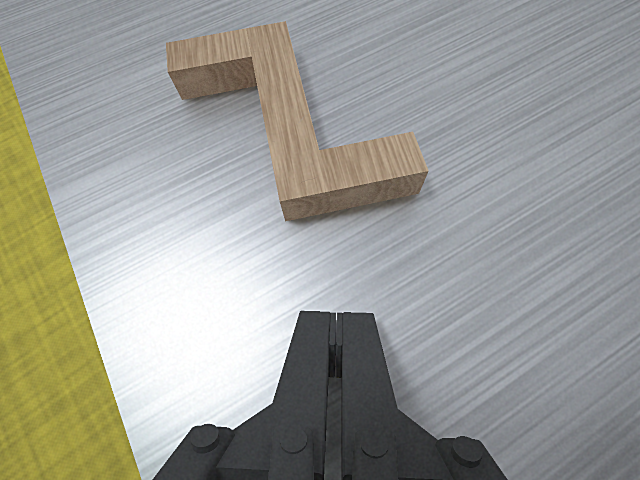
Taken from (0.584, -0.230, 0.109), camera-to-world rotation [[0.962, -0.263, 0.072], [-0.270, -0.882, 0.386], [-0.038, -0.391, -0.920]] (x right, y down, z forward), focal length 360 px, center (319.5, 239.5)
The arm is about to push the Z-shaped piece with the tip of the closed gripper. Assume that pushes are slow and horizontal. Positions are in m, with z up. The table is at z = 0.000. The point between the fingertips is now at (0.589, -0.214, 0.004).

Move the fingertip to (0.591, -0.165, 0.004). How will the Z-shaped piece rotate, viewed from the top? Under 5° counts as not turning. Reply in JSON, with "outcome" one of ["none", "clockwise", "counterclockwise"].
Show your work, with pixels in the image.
The push goes from (336, 328) to (300, 185).
In the image, it goes mostly up.
The center of mass is at (285, 114). Projected to the push's height, it's at (286, 119).
The push's line passes through the center of mass.
Pushing up, through the center of mass, slides it with almost no turn.
Answer: {"outcome": "none"}

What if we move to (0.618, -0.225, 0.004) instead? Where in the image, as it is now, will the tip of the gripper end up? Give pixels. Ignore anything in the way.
(448, 337)
